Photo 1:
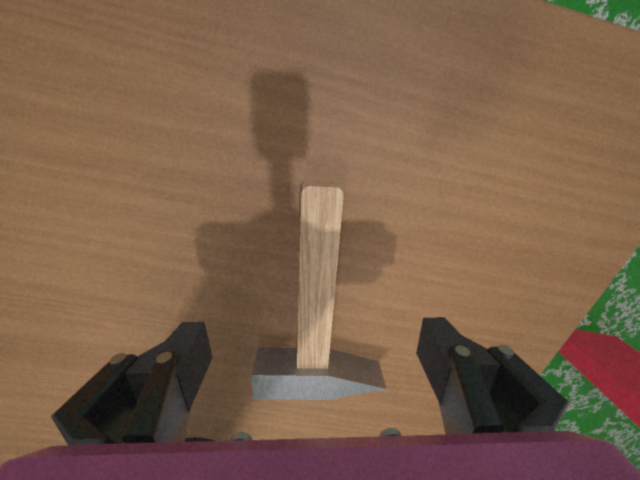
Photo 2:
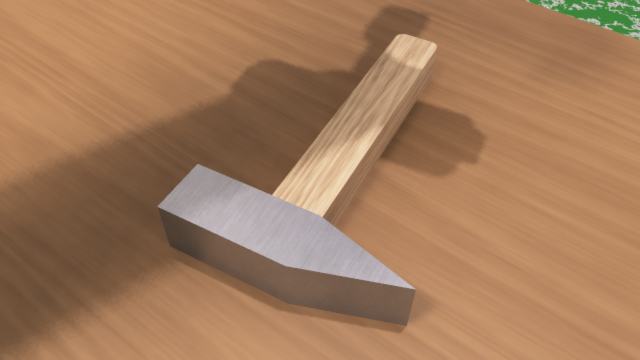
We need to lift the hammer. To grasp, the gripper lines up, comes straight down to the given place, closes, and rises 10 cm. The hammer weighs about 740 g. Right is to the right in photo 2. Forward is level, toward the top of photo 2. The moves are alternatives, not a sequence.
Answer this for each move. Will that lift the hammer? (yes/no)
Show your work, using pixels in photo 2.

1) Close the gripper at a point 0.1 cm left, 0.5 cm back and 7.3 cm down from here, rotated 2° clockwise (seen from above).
Open fingertips: [314, 46] and [461, 91]
Their height above the table: 3.3 cm
Way in: clear.
Between the pads: nothing. They close 1.0 cm short of it.
Answer: no

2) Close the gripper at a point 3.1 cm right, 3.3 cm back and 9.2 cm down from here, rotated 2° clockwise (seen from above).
Open fingertips: [367, 103] and [521, 154]
Their height above the table: 1.3 cm
Way in: a finger hits the hammer at [375, 81].
Answer: no
